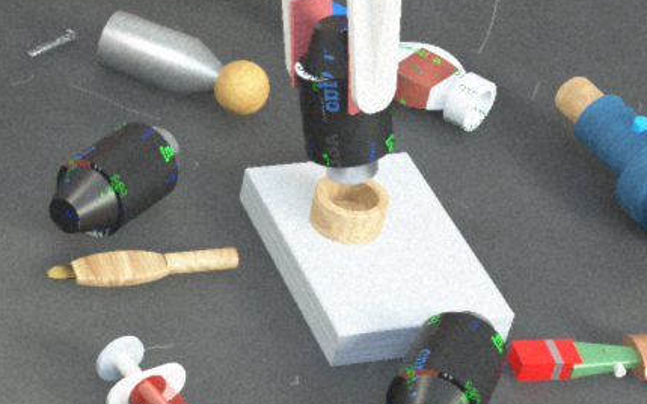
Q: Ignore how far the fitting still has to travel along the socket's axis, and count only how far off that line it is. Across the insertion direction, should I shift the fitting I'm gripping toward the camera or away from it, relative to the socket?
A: I should shift it toward the camera.

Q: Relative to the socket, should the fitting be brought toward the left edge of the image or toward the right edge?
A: It should be brought toward the right edge.

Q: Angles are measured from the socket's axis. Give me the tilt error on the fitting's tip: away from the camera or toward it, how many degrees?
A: Toward the camera, 6°

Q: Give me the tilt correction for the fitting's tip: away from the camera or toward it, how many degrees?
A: Away from the camera, 6°

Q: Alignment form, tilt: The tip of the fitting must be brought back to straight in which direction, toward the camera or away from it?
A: The tip must be brought back 6° away from the camera.

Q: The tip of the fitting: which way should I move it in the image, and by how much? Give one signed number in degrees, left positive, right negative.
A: 18°
